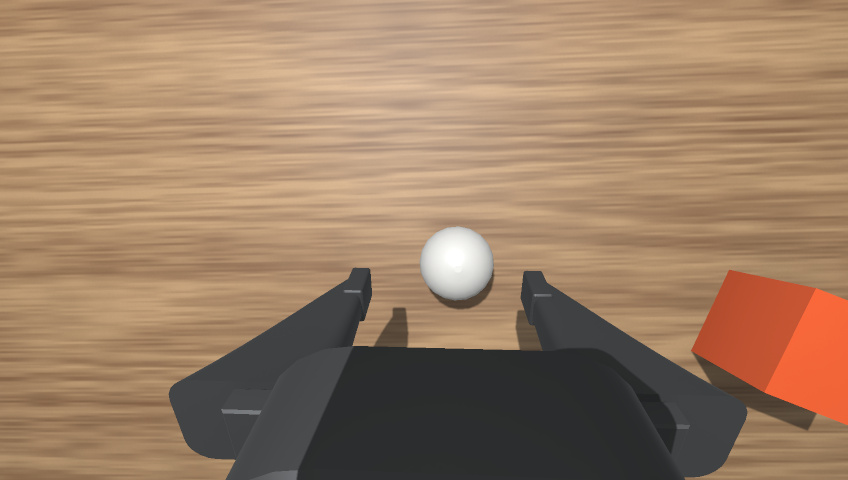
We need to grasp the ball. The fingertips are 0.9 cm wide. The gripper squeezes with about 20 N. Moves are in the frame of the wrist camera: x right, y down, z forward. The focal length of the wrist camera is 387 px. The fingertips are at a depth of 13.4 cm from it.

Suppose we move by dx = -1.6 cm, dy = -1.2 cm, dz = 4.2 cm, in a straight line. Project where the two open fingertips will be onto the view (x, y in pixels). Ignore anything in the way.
(349, 245) and (463, 247)

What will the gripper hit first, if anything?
The ball

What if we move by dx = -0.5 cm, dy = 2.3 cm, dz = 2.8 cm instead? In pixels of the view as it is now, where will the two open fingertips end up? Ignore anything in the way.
(369, 328) and (493, 331)

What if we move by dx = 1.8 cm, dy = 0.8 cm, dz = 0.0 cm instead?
(422, 305) and (573, 308)
